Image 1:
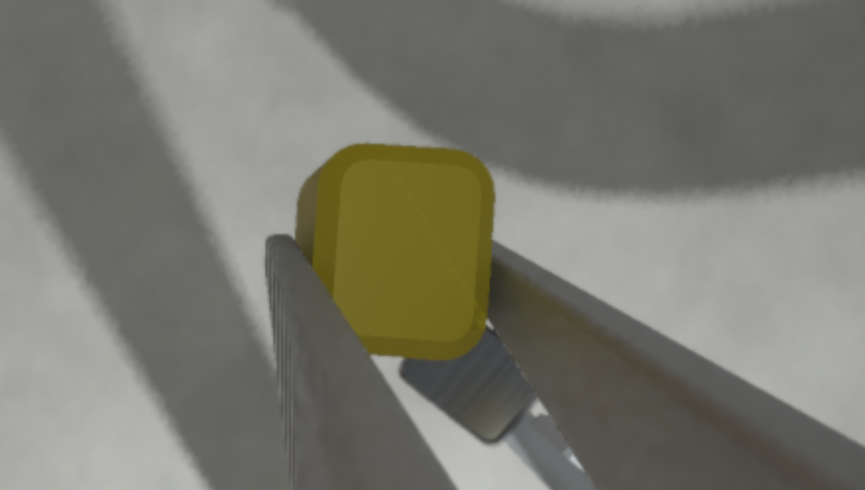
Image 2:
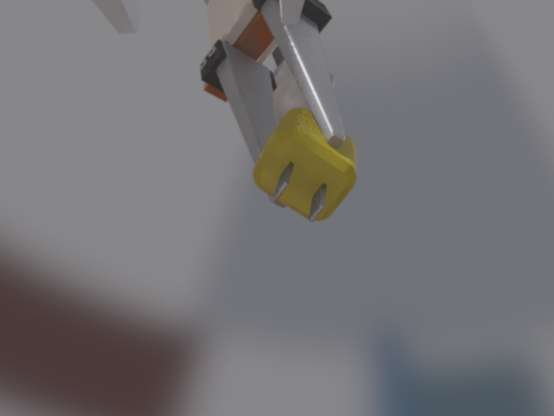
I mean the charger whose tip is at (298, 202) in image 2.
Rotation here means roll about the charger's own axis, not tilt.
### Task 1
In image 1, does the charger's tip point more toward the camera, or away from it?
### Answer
away

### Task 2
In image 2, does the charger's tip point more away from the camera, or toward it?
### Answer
toward

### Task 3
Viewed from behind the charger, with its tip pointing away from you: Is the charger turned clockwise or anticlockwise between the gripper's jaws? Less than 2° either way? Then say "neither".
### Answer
clockwise
